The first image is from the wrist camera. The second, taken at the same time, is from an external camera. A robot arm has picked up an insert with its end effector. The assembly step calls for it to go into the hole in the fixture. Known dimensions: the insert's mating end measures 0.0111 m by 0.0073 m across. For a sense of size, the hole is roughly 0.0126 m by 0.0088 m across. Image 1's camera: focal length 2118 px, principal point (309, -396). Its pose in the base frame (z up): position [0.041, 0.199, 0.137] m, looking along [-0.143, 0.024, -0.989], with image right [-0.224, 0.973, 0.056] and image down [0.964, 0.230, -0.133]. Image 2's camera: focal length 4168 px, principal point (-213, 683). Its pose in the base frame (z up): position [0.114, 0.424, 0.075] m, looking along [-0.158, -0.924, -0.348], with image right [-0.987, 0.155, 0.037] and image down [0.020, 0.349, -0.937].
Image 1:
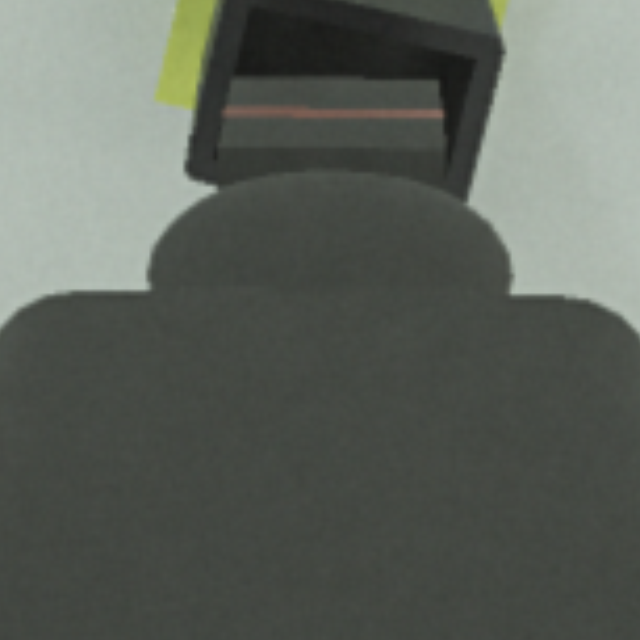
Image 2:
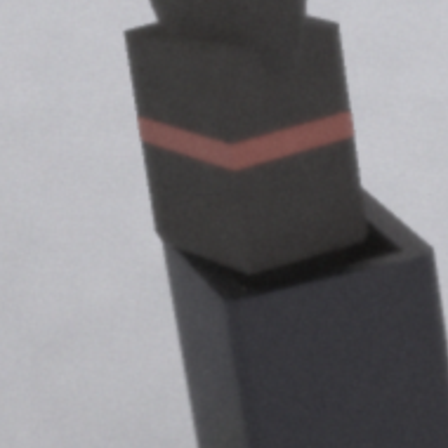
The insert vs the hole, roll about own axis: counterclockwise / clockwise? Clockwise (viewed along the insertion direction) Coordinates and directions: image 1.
Counterclockwise
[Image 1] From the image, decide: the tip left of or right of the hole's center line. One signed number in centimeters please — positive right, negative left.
-0.06
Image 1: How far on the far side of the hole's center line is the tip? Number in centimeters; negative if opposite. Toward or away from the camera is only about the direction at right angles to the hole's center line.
0.16
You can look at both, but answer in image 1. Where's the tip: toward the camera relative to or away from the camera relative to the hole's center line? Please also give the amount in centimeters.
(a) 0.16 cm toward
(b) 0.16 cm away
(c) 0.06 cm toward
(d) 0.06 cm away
b
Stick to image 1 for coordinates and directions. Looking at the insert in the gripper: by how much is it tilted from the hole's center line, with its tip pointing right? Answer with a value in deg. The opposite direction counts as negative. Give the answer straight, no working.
1
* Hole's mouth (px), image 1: (344, 109)
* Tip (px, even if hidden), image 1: (334, 141)
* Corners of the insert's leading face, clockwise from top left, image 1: (237, 78), (432, 79), (431, 205), (238, 203)
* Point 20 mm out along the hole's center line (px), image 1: (352, 258)
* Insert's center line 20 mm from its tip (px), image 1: (329, 285)
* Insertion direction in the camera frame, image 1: [0.00, -0.10, 1.00]
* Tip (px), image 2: (261, 241)
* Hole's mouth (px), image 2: (293, 240)
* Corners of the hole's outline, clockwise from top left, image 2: (188, 230), (339, 194), (404, 251), (245, 290)
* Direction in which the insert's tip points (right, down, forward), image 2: [0.18, 0.92, 0.34]
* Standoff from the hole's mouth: 0.04 cm
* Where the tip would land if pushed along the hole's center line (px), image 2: (262, 247)
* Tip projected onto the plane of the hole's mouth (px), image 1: (334, 139)
